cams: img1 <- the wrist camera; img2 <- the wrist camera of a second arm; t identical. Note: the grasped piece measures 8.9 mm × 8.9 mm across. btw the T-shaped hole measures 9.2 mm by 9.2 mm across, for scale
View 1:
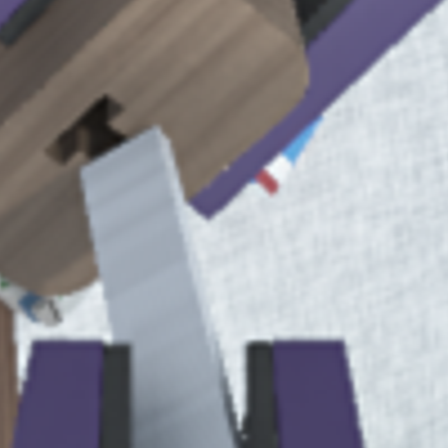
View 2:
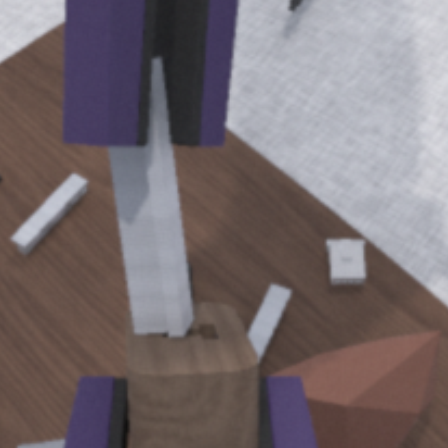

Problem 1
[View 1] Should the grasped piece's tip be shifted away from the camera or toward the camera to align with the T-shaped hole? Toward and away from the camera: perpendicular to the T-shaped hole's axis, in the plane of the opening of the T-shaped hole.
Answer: toward
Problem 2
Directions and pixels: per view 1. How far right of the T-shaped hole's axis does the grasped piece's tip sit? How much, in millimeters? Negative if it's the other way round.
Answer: 3.1
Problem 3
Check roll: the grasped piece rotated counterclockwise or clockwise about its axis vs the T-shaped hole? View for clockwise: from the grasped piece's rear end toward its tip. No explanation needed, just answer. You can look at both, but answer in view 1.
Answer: clockwise
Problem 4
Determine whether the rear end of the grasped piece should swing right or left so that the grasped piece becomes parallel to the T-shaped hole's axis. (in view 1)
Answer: left
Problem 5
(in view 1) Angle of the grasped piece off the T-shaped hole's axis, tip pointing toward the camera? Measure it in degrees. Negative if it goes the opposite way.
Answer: 3.3
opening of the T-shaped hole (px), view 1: (107, 147)
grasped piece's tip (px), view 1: (141, 175)
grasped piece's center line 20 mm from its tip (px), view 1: (171, 310)
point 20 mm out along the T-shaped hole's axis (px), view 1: (117, 273)
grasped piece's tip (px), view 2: (163, 328)
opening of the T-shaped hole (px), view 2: (189, 332)
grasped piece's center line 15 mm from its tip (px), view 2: (151, 242)
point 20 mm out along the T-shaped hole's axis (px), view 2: (186, 215)
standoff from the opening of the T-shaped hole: 0.9 mm
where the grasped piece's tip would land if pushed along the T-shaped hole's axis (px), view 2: (163, 333)
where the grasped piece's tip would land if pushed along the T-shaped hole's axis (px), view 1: (140, 171)
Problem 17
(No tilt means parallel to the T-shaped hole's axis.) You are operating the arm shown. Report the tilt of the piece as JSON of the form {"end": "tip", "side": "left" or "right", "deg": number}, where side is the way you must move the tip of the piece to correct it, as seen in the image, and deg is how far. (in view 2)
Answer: {"end": "tip", "side": "left", "deg": 5.4}
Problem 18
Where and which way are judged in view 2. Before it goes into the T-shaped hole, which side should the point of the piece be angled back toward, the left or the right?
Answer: It should be angled back toward the left.
